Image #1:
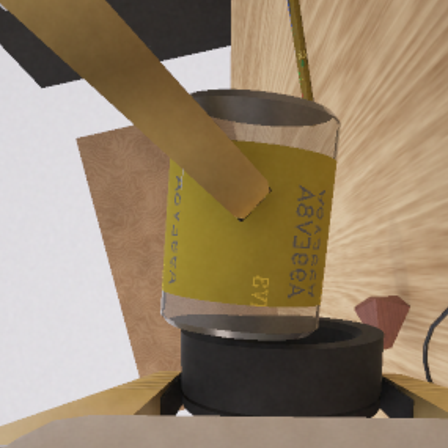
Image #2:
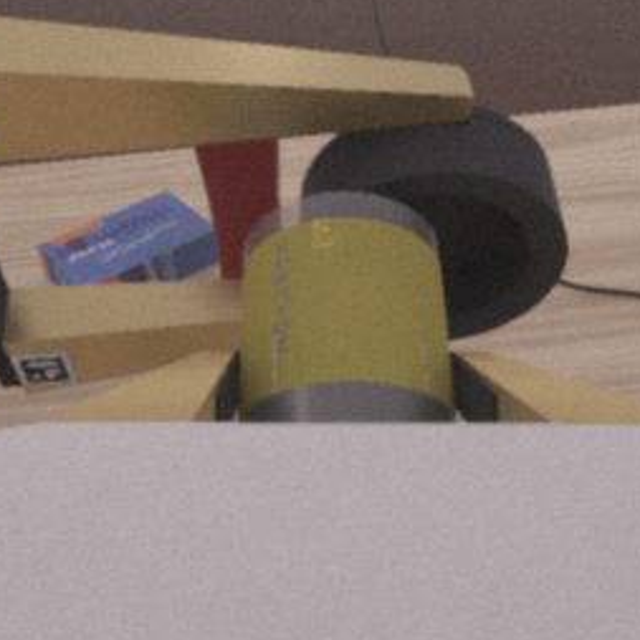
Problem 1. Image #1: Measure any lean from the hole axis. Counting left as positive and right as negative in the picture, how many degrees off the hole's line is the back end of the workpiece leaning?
-4.6°
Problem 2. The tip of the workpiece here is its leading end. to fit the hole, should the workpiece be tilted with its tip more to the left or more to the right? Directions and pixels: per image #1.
right
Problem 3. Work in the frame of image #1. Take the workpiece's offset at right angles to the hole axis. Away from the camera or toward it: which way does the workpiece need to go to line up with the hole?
away
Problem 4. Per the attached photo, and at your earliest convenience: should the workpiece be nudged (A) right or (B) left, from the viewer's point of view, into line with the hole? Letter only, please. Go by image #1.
A
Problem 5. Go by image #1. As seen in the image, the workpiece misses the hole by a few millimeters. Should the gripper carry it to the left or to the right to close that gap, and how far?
To the right, 12.6 mm
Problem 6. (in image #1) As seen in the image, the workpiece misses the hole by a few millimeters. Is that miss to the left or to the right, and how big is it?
To the left, 12.6 mm
